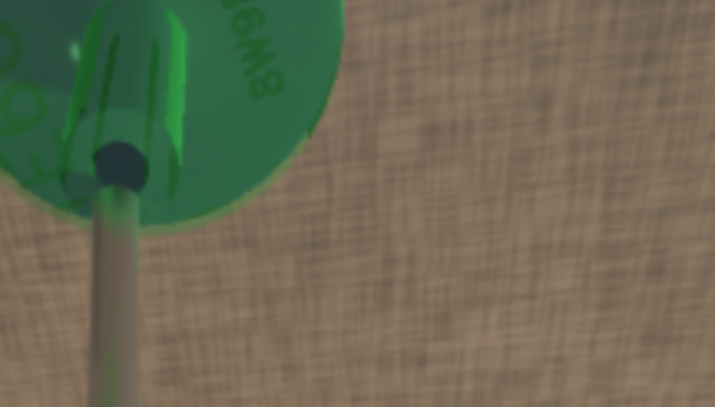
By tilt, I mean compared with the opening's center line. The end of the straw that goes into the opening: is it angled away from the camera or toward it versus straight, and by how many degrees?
Toward the camera, 8.0°
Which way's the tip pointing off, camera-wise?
Toward the camera.
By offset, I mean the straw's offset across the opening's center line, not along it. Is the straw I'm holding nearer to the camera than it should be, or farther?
It's farther than it should be.
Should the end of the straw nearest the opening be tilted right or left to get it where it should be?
right
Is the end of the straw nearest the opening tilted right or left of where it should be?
left
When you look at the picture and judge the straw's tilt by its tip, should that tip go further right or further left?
The tip should go further right.
